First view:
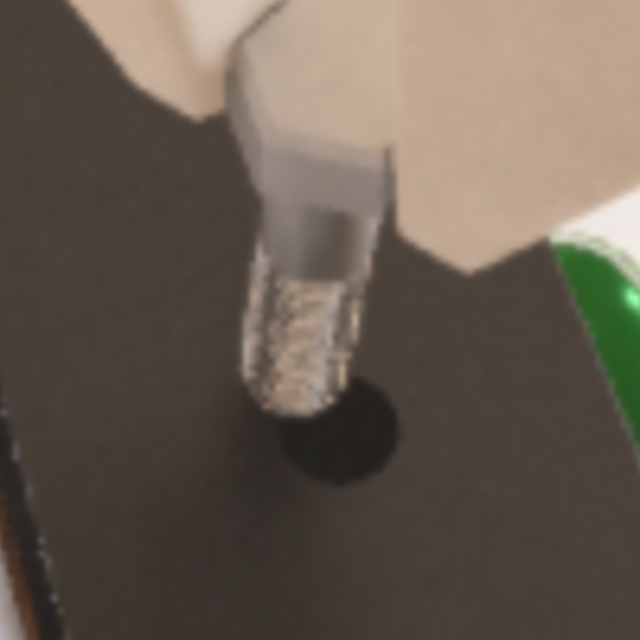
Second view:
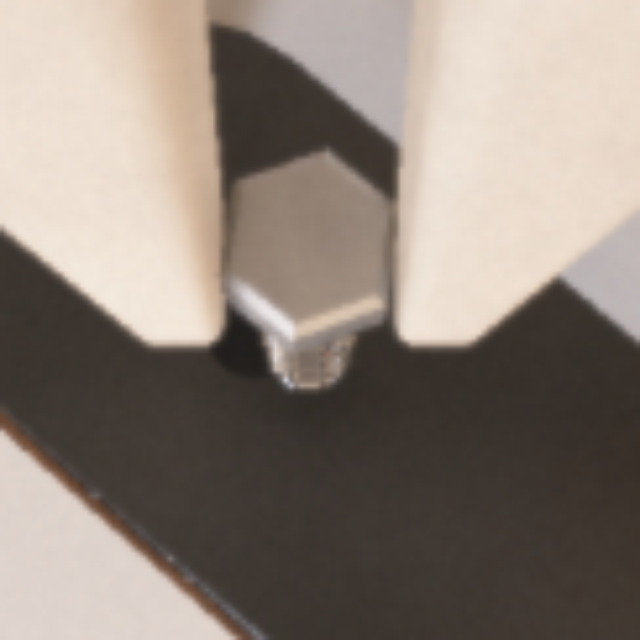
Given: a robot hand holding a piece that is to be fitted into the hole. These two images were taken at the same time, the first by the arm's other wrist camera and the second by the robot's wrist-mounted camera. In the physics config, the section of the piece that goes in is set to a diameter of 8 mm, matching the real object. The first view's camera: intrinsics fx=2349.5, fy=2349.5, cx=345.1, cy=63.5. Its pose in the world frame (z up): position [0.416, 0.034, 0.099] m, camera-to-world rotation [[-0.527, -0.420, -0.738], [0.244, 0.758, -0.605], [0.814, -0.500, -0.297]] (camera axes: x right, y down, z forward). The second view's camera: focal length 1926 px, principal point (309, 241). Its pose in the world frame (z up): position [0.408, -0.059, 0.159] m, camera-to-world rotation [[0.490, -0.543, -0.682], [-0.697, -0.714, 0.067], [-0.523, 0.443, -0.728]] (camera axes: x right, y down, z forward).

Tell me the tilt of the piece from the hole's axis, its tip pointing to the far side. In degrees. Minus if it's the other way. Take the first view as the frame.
0
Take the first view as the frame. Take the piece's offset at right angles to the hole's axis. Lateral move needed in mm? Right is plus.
4.1 mm
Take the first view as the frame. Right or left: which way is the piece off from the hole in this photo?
It's off to the left.
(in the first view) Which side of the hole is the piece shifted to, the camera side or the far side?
The far side, 3.4 mm.
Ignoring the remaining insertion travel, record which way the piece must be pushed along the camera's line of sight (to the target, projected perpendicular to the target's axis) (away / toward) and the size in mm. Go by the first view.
Toward, 3.4 mm
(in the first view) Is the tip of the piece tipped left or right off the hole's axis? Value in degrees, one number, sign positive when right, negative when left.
0
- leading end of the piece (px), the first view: (293, 369)
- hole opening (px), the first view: (338, 428)
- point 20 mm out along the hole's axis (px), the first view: (366, 300)
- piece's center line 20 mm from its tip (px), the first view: (316, 236)
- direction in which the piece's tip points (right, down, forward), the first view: [-0.09, 0.55, 0.83]
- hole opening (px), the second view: (255, 332)
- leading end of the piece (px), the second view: (309, 348)
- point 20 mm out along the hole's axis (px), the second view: (248, 284)
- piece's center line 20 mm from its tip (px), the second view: (309, 302)
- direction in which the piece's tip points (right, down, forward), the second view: [0.00, 0.24, 0.97]
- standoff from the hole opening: 1.1 mm
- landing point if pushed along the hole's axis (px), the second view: (309, 350)
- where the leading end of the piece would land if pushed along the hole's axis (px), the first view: (292, 375)
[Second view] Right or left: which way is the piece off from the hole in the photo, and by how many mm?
Right, 5.1 mm
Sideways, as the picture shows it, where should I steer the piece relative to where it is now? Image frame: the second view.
Further left
